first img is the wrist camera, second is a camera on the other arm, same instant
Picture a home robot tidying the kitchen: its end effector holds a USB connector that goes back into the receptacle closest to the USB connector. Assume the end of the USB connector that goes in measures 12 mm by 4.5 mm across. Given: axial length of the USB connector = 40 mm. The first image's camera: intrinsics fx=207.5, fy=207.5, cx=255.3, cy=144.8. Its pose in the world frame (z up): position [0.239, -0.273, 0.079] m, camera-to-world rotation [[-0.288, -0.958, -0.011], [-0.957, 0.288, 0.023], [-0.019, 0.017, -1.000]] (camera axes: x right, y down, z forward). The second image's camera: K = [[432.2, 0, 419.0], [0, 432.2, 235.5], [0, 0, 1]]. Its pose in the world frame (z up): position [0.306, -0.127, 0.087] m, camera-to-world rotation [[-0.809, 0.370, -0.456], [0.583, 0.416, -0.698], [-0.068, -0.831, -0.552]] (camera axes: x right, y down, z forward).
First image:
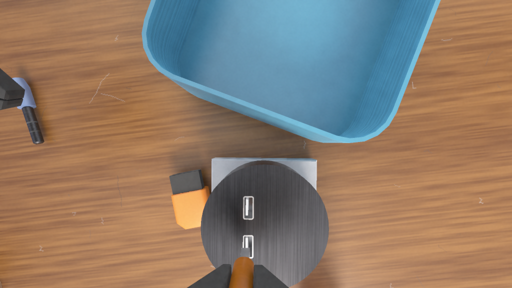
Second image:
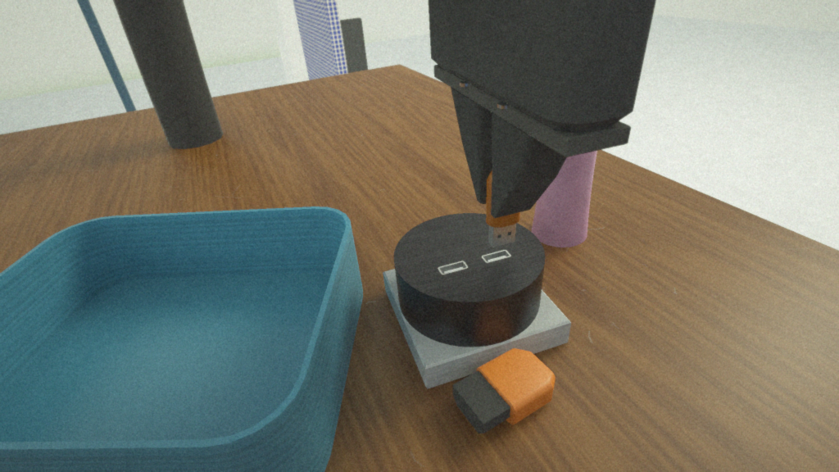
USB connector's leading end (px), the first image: [245, 258]
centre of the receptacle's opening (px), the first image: [248, 246]
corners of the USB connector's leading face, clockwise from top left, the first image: [241, 247], [249, 247], [249, 269], [241, 269]
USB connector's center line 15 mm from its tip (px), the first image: [243, 275]
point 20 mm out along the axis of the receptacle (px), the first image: [245, 267]
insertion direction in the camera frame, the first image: [0.02, -0.02, 1.00]
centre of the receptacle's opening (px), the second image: [496, 256]
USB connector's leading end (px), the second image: [501, 242]
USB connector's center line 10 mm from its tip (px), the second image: [502, 224]
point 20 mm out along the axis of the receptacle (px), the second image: [497, 221]
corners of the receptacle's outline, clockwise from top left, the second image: [482, 256], [505, 250], [509, 255], [487, 262]
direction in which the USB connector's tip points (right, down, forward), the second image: [0.07, 0.83, 0.55]
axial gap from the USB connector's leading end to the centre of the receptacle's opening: 8.2 mm
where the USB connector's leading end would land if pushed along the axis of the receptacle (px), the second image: [501, 256]
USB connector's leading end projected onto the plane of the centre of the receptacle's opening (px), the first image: [246, 250]
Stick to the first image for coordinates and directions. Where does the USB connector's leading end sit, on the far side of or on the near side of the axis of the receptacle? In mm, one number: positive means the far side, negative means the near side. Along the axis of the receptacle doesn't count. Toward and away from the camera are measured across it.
2.3
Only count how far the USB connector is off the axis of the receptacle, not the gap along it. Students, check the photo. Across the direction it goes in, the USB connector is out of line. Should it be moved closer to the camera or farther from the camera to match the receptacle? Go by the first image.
Closer
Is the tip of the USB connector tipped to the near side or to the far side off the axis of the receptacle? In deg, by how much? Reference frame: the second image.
0°
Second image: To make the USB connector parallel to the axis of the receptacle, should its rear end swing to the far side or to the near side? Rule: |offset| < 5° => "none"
none
